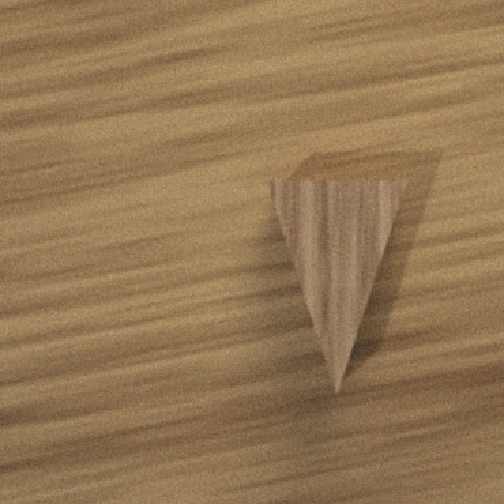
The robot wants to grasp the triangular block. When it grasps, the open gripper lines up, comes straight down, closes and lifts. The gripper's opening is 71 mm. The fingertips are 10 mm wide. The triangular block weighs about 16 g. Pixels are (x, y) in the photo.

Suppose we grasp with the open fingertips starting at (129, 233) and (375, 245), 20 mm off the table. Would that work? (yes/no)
no
